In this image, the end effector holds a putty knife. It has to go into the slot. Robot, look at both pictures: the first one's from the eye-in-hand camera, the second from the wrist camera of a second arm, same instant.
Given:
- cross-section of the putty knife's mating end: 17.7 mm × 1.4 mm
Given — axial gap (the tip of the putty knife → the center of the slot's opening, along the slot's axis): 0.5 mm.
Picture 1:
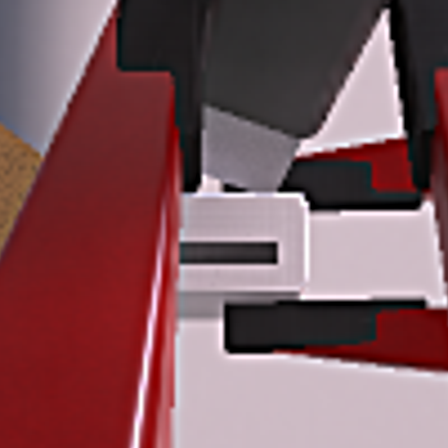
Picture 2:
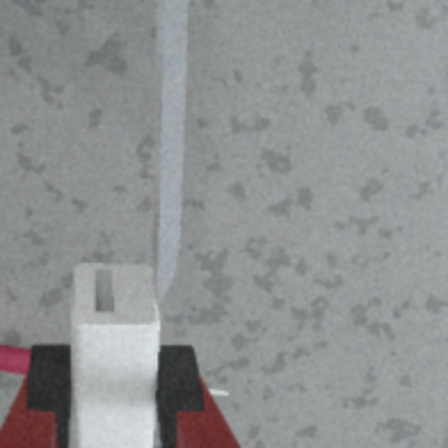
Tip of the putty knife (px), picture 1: (229, 182)
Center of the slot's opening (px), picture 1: (223, 253)
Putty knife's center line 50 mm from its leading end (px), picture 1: (249, 124)
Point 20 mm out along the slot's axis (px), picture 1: (223, 234)
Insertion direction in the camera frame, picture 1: [-0.06, 0.32, 0.95]
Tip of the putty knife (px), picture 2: (165, 291)
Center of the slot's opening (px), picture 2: (104, 289)
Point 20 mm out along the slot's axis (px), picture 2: (105, 207)
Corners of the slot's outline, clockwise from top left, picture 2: (94, 269), (112, 269), (114, 311), (94, 311)
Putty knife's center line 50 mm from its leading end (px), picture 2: (171, 75)
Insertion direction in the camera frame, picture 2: [-0.01, 0.83, 0.56]
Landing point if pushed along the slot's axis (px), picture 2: (165, 293)
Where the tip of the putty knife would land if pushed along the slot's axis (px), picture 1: (229, 182)
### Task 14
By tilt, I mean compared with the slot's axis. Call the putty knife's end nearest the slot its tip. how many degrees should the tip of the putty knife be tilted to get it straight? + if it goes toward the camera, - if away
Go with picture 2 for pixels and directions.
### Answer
+3.2°
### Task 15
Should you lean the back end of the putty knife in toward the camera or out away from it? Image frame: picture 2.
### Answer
away
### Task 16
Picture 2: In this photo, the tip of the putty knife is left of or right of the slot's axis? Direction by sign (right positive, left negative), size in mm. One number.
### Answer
14
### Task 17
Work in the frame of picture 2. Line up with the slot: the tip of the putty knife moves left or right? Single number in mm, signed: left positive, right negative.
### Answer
14
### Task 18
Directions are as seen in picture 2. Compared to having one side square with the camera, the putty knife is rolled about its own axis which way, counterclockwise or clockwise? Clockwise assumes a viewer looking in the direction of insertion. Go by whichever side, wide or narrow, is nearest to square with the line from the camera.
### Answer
Clockwise
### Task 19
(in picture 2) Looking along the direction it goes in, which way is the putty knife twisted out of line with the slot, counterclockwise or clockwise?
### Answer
It's twisted 20.0° clockwise out of line.
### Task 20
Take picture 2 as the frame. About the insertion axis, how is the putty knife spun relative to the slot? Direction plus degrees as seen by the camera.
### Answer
CW 20.0°
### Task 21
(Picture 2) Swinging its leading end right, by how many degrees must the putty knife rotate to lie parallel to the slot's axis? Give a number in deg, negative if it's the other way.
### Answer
-1.2
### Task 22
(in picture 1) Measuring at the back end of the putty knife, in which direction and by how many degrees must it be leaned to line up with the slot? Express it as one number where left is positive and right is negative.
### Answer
+3.1°
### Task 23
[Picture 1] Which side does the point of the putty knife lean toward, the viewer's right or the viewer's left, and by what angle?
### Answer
The viewer's left, 3.1°
